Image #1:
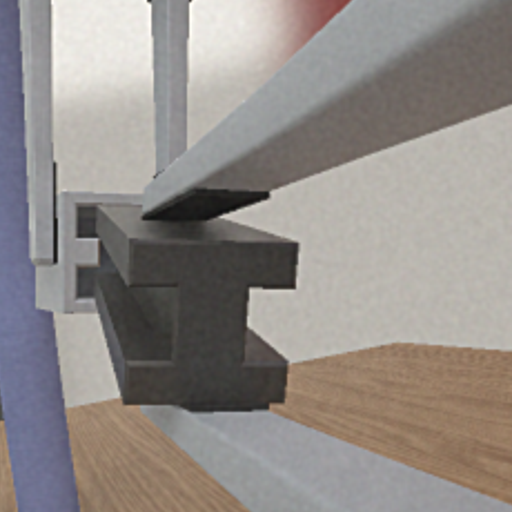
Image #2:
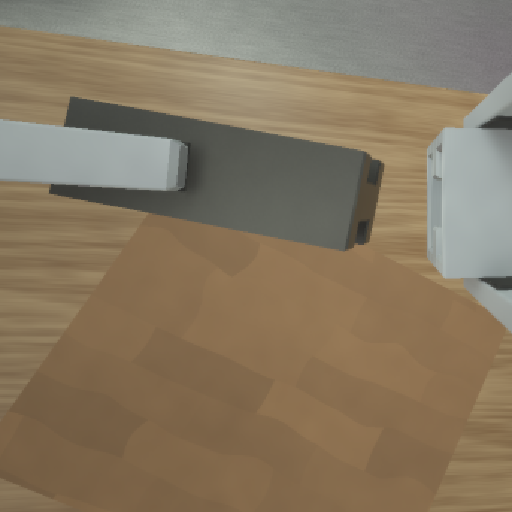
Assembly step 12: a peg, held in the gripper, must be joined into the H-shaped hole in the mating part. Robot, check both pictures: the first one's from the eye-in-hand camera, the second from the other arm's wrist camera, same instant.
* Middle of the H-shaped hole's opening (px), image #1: (122, 252)
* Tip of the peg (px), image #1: (141, 253)
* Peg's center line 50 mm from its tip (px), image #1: (170, 283)
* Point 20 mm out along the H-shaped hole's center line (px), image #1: (141, 249)
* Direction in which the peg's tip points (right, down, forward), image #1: [-0.10, -0.20, 0.98]
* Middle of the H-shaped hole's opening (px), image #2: (434, 202)
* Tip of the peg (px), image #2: (368, 202)
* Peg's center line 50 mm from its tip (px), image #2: (215, 173)
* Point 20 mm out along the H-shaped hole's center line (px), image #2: (370, 202)
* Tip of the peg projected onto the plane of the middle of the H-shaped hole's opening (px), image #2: (433, 202)
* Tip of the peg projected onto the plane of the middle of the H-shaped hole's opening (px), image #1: (121, 256)

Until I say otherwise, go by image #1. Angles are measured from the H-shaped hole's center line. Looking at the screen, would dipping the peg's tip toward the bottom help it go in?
Yes

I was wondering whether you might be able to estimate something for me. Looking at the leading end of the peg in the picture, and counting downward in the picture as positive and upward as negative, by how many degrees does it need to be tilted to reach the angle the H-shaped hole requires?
+9°

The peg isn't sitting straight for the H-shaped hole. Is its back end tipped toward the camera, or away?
Toward

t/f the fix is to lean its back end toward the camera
false

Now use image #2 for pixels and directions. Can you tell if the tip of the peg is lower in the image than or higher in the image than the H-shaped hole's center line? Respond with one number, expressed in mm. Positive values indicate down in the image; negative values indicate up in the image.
-0.2

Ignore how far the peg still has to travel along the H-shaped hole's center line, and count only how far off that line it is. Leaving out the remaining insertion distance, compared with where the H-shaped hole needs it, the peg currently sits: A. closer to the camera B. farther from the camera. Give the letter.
B

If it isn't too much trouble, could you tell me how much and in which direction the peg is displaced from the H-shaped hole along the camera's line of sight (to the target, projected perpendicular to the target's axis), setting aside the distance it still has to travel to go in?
1.2 mm away from the camera
